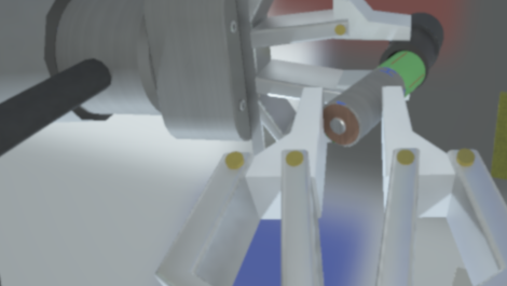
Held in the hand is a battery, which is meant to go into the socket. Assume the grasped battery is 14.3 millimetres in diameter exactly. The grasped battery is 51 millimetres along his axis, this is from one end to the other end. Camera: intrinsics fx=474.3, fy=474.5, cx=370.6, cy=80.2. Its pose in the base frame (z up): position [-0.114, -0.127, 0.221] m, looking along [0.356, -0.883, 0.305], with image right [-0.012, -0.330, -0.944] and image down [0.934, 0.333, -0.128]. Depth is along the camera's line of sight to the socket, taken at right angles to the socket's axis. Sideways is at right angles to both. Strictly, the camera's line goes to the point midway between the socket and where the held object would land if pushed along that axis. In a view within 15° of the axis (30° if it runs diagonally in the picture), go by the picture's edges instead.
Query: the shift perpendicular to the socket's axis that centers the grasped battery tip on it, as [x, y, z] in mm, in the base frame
[4.0, 0.4, 3.5]

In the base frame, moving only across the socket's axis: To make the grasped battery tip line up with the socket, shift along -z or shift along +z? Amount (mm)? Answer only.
+z, 4 mm

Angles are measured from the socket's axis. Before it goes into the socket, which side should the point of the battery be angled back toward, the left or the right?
It should be angled back toward the left.

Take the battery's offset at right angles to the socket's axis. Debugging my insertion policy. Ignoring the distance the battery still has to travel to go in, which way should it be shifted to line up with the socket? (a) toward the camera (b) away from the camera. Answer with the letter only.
b

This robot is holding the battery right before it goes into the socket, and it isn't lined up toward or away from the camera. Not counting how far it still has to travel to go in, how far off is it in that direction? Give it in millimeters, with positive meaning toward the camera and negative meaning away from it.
+5 mm

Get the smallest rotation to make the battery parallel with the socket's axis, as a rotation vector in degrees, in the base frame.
[-14, 0, 2]

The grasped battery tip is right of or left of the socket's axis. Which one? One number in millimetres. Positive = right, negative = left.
+2

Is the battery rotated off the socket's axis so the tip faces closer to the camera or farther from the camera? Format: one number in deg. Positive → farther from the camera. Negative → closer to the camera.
-7

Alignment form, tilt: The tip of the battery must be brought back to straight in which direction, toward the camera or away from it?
The tip must be brought back 7° away from the camera.

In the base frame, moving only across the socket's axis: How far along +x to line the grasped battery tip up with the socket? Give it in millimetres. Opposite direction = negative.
+4
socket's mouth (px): [403, 67]
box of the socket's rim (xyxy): [385, 49, 422, 85]
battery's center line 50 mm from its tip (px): [339, 124]
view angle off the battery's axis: 30°
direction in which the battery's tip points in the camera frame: [0.46, -0.34, 0.82]
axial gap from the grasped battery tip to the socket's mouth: 13 mm
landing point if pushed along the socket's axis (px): [412, 59]
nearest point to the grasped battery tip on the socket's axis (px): [397, 78]
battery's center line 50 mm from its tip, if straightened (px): [378, 127]
